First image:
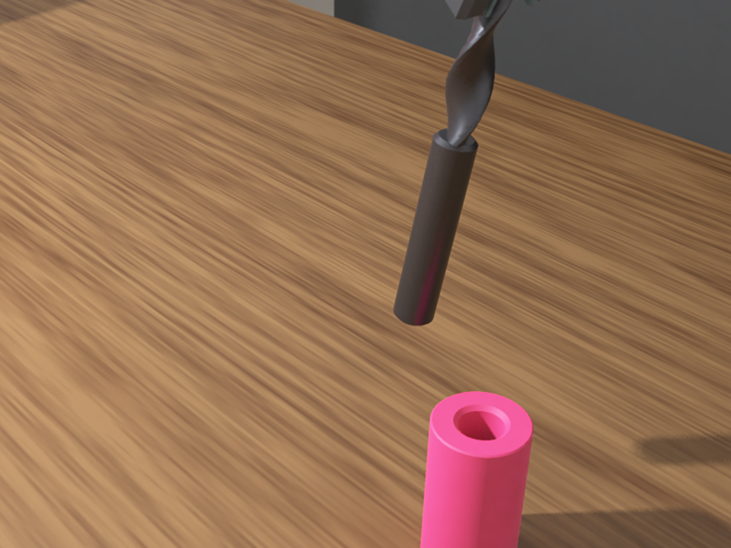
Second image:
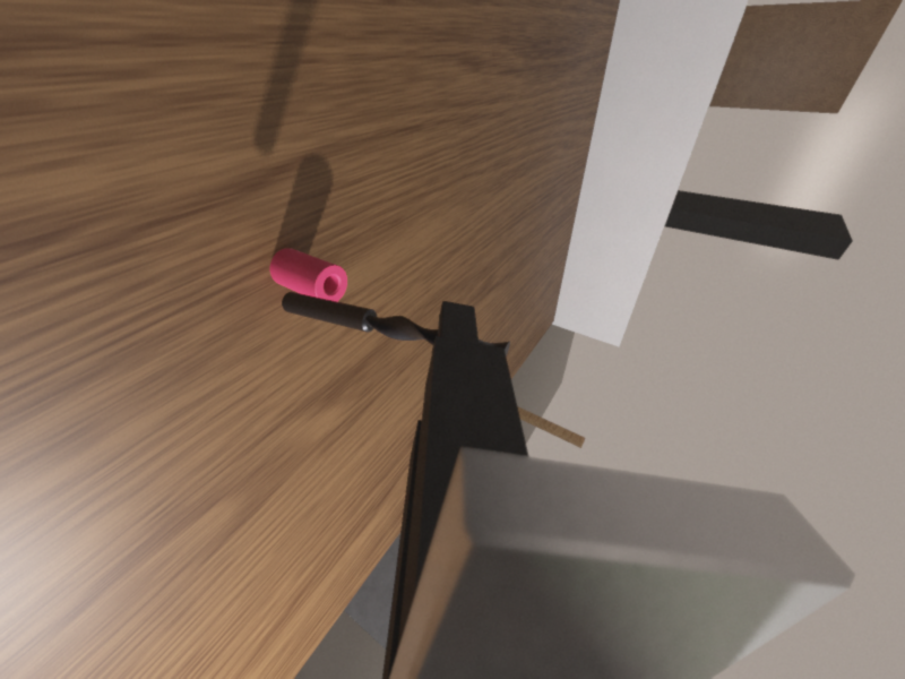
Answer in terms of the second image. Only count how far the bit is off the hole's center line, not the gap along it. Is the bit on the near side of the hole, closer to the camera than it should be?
Yes
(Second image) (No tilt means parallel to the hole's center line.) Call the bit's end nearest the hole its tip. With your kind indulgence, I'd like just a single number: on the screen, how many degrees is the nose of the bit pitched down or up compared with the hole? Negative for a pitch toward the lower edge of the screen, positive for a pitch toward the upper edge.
-9°
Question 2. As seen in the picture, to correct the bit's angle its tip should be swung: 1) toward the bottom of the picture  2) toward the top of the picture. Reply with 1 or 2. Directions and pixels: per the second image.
2
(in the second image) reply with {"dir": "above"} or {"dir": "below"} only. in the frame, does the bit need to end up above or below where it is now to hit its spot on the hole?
{"dir": "above"}
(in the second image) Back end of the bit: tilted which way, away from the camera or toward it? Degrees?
Away from the camera, 2°
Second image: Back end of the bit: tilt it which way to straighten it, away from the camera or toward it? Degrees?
Toward the camera, 2°
